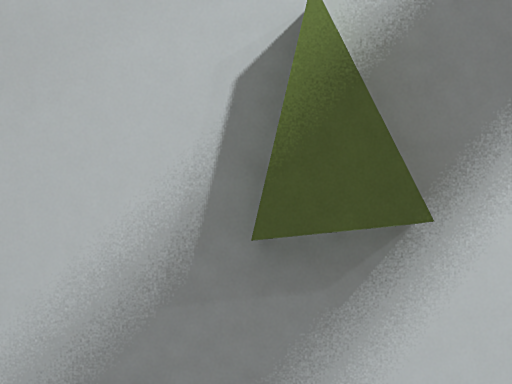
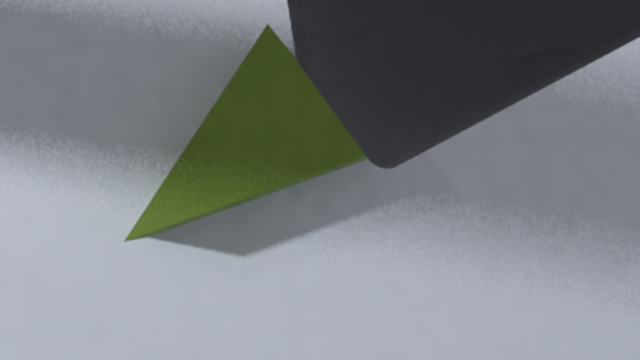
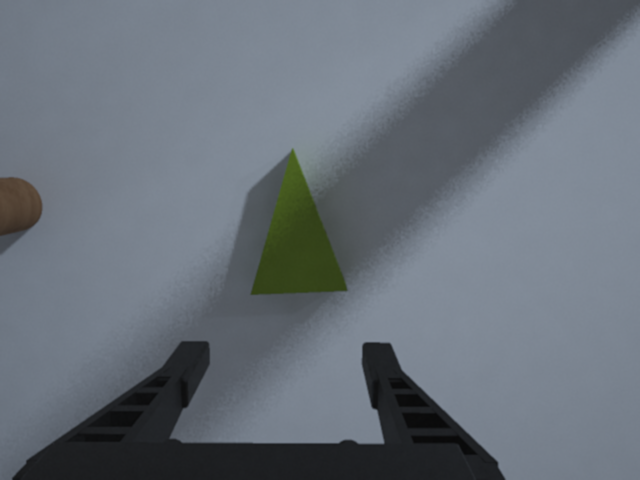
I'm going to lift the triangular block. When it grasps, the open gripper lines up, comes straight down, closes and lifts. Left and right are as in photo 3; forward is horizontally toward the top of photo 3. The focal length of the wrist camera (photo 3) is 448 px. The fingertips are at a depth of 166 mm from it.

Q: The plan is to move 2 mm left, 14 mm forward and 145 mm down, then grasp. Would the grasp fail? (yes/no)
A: no
